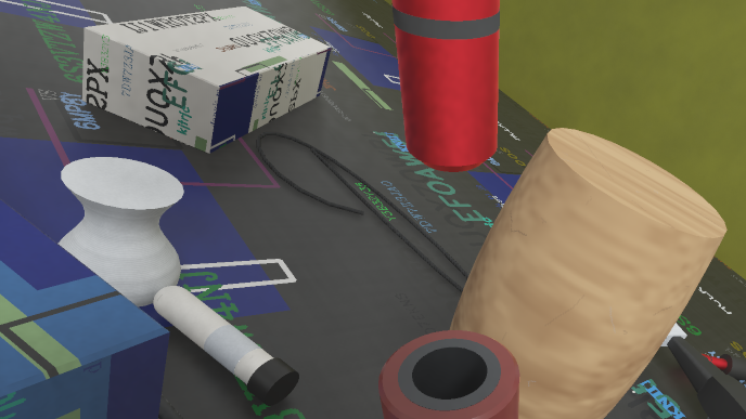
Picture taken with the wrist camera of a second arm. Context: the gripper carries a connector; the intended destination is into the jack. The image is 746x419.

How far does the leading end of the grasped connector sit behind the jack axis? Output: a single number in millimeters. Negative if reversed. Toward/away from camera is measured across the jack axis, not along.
2

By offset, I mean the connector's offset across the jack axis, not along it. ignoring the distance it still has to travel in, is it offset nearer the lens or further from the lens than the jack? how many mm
further from the lens, 2 mm

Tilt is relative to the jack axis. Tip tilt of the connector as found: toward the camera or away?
As found, the tip is tilted 5° away from the camera.

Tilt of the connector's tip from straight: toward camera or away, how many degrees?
Away, 5°

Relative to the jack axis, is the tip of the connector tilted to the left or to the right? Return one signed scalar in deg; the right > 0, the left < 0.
-1

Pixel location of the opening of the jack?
[450, 372]

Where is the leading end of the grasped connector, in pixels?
[452, 157]

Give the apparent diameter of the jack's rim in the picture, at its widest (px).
75

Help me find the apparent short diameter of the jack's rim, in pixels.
52

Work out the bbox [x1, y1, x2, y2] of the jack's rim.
[412, 347, 487, 399]

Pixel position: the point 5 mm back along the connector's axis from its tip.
[450, 88]

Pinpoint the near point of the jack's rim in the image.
[451, 399]

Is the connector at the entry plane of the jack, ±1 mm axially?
No

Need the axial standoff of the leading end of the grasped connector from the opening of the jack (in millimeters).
20

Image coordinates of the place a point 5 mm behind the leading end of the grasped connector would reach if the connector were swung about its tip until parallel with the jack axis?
[448, 86]

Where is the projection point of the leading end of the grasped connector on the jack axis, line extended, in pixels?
[434, 166]

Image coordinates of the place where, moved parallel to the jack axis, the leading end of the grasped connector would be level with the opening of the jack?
[463, 359]

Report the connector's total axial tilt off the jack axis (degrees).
5
